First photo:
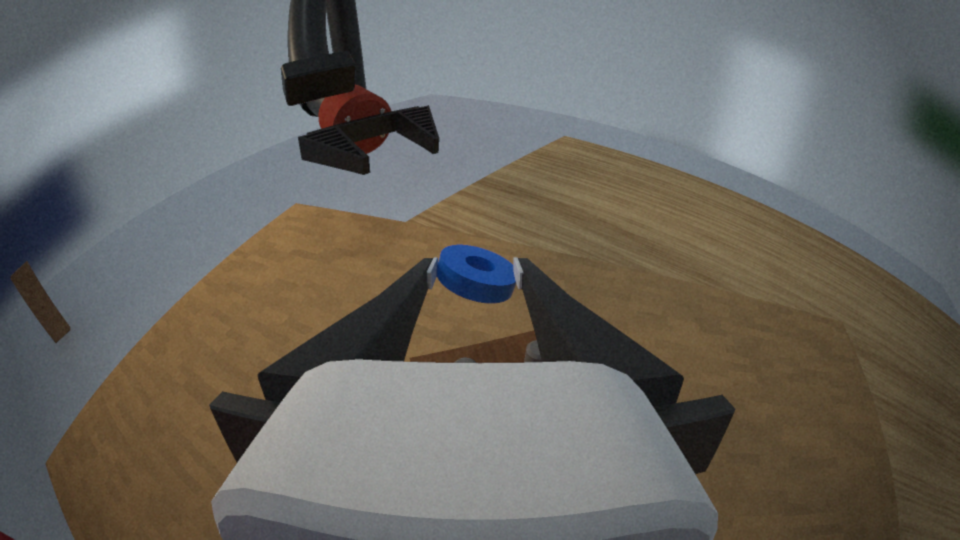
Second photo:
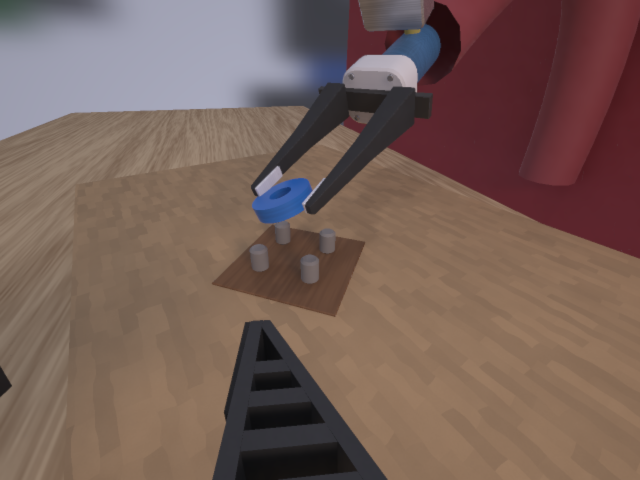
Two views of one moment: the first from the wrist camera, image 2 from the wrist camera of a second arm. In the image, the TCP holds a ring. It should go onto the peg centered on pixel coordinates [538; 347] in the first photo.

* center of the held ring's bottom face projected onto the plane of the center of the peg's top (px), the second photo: (289, 266)

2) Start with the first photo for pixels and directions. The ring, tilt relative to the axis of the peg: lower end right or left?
left

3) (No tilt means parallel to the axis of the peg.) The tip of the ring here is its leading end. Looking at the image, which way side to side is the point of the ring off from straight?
Left
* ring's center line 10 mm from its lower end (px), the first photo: (480, 263)
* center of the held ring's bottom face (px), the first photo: (474, 280)
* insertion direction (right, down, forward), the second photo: [-0.01, 0.85, 0.52]

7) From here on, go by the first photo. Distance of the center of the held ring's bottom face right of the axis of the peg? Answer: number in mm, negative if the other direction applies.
-38

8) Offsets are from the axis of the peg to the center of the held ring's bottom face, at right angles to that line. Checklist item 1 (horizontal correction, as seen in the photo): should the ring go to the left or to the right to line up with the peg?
Right

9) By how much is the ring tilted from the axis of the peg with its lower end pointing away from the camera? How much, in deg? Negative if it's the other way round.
-15
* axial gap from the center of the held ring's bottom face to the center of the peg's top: 49 mm
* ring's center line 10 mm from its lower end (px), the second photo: (280, 193)
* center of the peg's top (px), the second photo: (258, 247)
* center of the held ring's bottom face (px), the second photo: (286, 206)
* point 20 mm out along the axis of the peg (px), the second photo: (255, 226)
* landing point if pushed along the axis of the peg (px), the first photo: (475, 342)
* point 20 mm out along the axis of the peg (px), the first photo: (543, 325)

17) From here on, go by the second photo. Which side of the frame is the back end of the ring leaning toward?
Left

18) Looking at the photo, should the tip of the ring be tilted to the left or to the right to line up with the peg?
To the left.
